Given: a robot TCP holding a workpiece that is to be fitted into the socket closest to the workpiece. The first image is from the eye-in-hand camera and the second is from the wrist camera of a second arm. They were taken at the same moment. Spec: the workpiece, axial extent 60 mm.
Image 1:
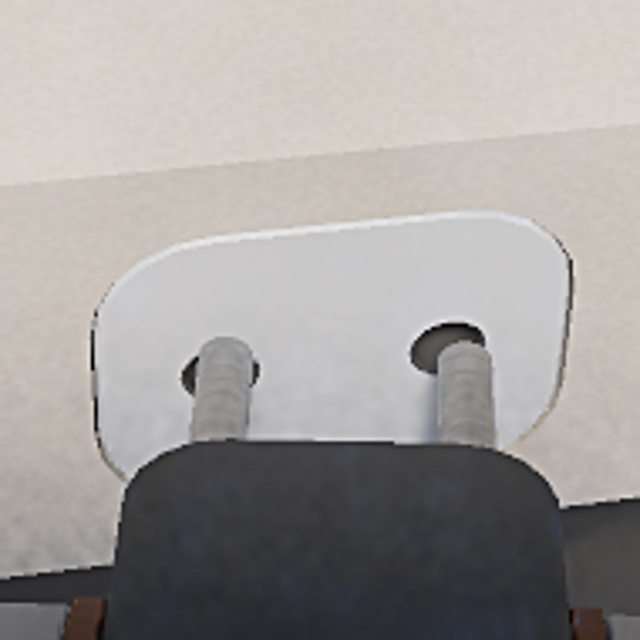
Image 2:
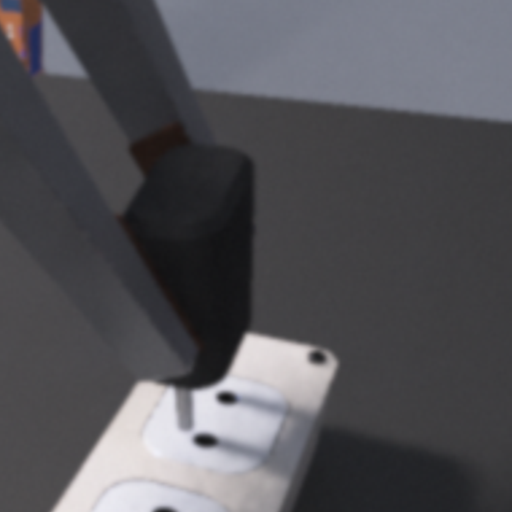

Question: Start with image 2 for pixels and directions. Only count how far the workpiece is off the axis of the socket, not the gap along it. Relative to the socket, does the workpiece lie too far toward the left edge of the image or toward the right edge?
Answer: It lies too far toward the left edge.
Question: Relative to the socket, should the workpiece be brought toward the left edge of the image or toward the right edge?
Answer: It should be brought toward the right edge.
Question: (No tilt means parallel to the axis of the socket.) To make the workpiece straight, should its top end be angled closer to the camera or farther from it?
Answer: It should be angled farther from the camera.
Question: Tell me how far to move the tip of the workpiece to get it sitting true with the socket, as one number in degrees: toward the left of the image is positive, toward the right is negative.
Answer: 7°
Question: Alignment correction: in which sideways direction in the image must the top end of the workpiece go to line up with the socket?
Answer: Right
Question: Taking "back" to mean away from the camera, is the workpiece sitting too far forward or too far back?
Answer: too far back
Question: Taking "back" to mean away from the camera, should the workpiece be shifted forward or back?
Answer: forward
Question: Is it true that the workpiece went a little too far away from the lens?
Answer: Yes
